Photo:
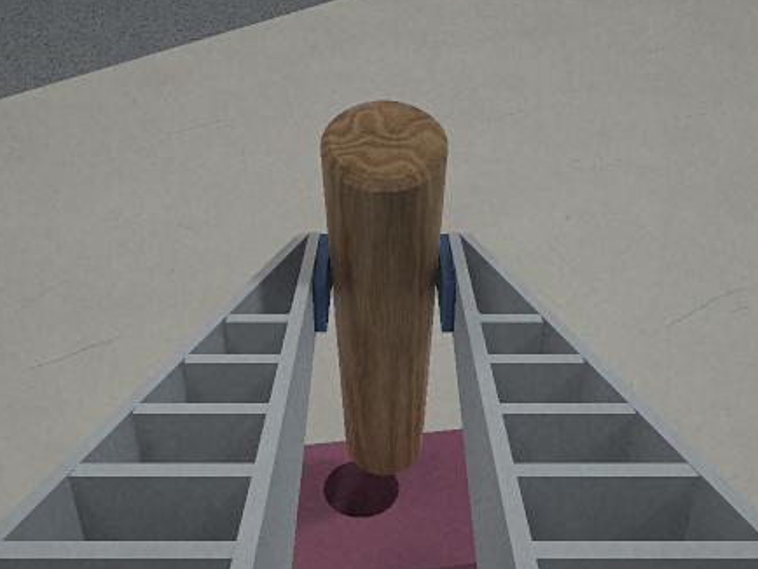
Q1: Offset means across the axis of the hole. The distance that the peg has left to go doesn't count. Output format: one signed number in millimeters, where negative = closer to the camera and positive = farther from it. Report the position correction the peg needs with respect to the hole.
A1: 1

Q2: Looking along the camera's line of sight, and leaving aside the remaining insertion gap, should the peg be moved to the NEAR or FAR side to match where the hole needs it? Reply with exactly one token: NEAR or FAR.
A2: FAR

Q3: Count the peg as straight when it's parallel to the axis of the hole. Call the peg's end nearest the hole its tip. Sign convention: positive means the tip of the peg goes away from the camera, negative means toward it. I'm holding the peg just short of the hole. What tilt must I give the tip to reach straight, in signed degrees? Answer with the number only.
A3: -21

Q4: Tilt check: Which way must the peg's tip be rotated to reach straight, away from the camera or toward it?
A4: The tip must be rotated 21° toward the camera.

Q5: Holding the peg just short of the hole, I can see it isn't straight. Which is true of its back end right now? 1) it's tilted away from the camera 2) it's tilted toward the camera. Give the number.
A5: 2

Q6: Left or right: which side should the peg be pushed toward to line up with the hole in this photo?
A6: left

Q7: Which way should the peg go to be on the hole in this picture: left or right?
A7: left

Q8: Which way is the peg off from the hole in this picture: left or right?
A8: right
